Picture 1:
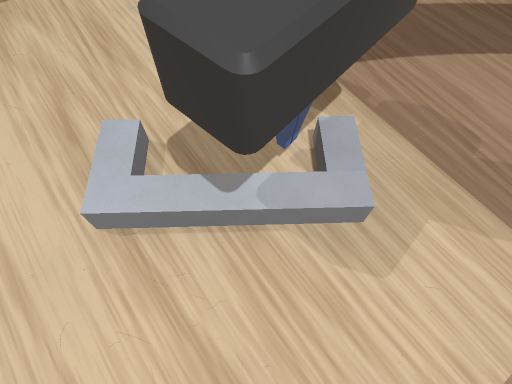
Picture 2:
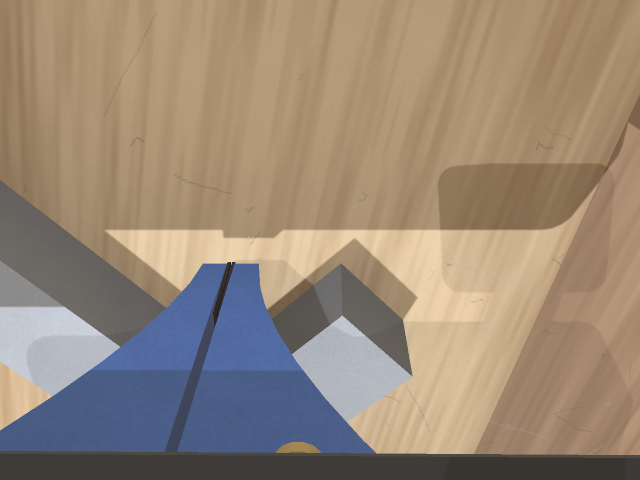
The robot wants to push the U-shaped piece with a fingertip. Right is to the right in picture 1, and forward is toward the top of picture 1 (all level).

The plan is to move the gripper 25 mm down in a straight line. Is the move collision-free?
No
